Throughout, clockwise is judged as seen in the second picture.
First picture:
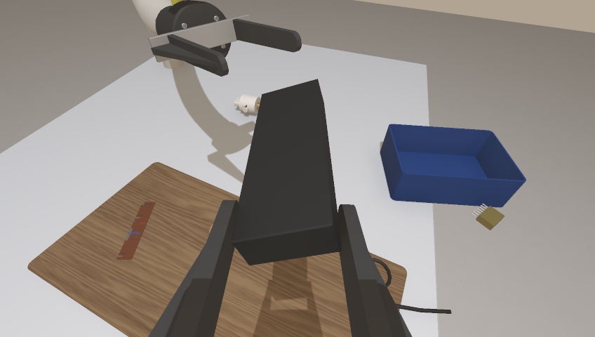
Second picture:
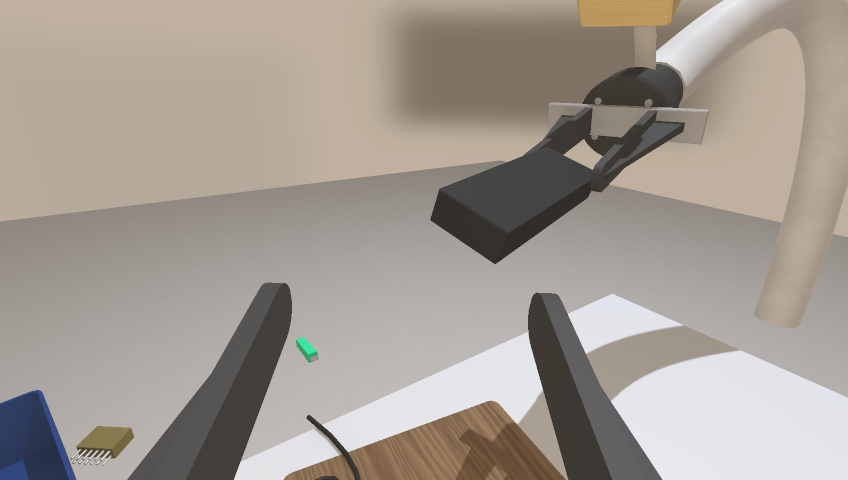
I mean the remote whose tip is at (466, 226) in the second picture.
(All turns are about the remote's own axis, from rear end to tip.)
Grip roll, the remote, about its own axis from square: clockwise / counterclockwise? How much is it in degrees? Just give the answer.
clockwise, 19.2°

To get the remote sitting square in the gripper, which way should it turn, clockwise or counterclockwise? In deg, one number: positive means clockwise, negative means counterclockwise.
-19.2
